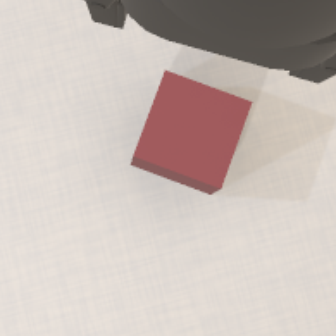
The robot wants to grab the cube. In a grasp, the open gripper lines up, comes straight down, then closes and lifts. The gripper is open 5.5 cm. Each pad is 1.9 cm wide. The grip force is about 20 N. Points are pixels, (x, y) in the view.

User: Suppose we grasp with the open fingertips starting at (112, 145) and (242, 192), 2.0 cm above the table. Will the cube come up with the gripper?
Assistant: Yes
